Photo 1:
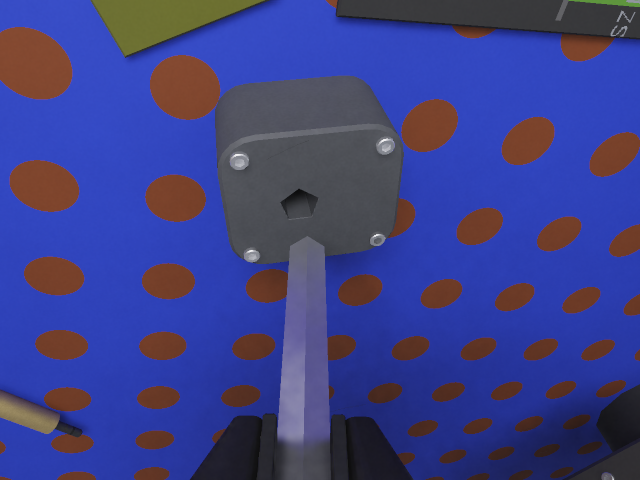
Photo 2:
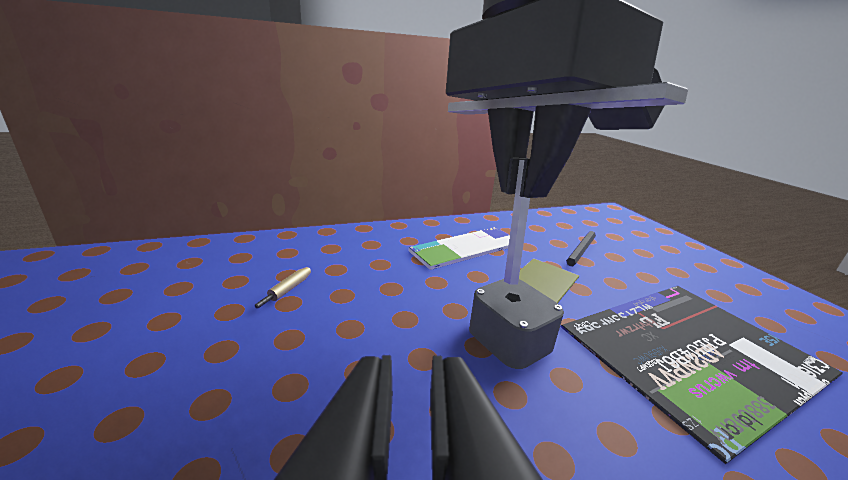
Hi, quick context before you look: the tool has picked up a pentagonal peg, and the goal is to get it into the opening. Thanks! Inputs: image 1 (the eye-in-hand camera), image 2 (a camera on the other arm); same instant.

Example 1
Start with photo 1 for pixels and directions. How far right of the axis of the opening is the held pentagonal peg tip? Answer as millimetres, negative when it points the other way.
-0.9

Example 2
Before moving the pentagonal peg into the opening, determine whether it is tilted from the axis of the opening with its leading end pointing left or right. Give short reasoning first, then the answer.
Leading end at (307, 250)
50 mm back along its center line: (303, 434)
If it were straight, that would be at (354, 449)
The difference has a component of 44.4 px left
At about 6.1 px/mm, that's 44.4 / 6.1 = 7.3 mm
Its tail end leans asin(7.3 / 50) = 8° that way, so its leading end points right
So: right

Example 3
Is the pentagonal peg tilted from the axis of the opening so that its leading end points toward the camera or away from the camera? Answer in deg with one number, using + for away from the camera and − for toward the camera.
8

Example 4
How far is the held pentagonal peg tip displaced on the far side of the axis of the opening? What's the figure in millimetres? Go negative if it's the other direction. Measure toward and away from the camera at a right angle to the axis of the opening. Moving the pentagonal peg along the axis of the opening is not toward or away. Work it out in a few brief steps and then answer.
Photo 1: leading end at (307, 250), opening at (299, 205)
Photo 2: leading end at (511, 282), opening at (513, 297)
Let g be the gap along the axis, d the offset away from photo 1's camera, and s the offset to the right in photo 1
s ≈ -0.9 mm
In photo 1 it looks 11.0 mm out along the axis: 0.62 g + 0.79 d = 11.0
In photo 2 it looks 8.5 mm out along the axis: 0.83 g - 0.49 d - 0.26 s = 8.5
Solving: g = 12.4 mm, d = 4.2 mm
So: 4.2
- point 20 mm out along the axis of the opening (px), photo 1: (313, 259)
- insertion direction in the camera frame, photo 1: [-0.18, -0.65, 0.74]
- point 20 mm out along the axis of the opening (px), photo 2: (518, 269)
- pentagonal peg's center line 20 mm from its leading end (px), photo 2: (515, 249)
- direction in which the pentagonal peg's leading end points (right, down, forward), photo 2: [-0.07, 0.97, 0.23]
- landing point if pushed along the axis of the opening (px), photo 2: (507, 299)
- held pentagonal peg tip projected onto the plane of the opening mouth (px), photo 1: (299, 219)

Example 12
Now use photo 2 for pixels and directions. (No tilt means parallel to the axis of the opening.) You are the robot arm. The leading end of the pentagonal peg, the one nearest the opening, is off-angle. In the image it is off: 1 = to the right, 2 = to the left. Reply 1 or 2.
1

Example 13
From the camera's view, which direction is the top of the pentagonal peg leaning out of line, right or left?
Left
